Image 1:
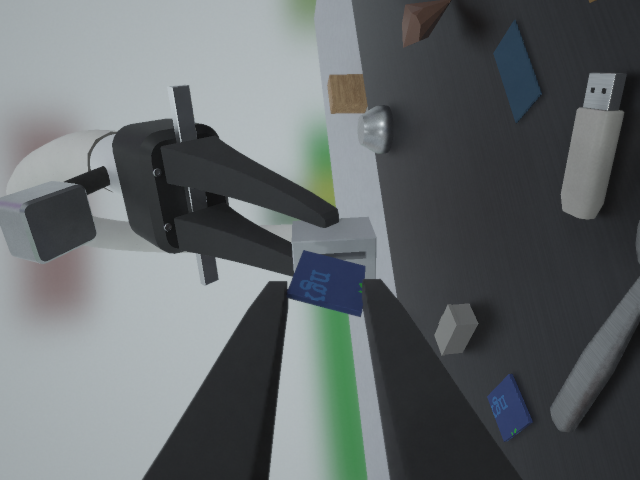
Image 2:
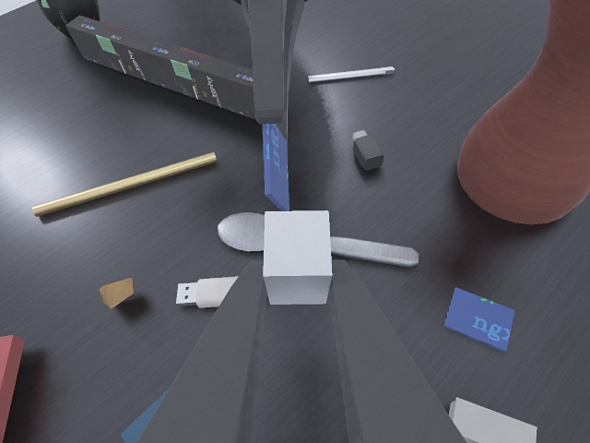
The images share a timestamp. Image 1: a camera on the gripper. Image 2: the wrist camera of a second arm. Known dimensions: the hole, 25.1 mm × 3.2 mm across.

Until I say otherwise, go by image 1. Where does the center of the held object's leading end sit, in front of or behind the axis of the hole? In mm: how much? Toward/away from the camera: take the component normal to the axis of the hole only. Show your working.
Image 1: leading end at [333, 260], hole at [335, 256]
Image 2: leading end at [278, 204], hole at [289, 231]
Let g be the gap along the axis, d the offset away from image 1's camera, and s the offset to the right in image 1
s ≈ -0.7 mm
In image 1 it looks 1.2 mm out along the axis: 0.46 g + 0.89 d = 1.2
In image 2 it looks 10.0 mm out along the axis: 0.91 g - 0.04 d - 0.41 s = 10.0
Solving: g = 10.5 mm, d = -4.1 mm
Answer: 4.1 mm in front
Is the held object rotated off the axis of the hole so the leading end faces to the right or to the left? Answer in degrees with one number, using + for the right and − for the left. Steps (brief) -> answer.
Leading end at [333, 260]
30 mm back along its center line: [324, 301]
If it were straight, that would be at [340, 304]
The difference has a component of 15.7 px to the left
At about 3.2 px/mm, that's 15.7 / 3.2 = 4.9 mm
Its tail end leans asin(4.9 / 30) = 9° that way, so its leading end points to the right
Answer: 9
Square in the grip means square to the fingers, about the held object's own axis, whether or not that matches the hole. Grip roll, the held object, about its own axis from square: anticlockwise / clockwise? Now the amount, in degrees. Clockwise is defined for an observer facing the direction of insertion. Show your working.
Across its leading end, its midline runs from [302, 252] to [364, 268]
Square in the fingers, that would run from [302, 259] to [366, 261]
So it's rolled about 14° clockwise
Answer: 14° clockwise
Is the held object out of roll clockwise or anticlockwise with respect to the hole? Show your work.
Across its leading end, its midline runs from [302, 252] to [364, 268]
Matched to the hole, that would run from [302, 259] to [366, 260]
So it's rolled about 15° clockwise
Answer: Clockwise
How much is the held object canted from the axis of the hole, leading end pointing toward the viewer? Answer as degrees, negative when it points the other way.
-3
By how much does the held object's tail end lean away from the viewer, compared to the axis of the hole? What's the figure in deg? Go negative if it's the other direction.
-3
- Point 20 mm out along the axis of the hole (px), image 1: [339, 281]
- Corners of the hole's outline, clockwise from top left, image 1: [303, 255], [366, 251], [366, 258], [304, 262]
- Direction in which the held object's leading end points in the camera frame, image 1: [0.12, -0.36, 0.92]
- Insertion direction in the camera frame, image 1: [-0.05, -0.39, 0.92]
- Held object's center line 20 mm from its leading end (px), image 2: [276, 156]
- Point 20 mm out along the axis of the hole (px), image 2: [288, 184]
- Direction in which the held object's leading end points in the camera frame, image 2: [0.05, 0.95, -0.31]
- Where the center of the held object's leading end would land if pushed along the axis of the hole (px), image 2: [277, 230]
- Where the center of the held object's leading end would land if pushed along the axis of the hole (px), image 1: [332, 247]
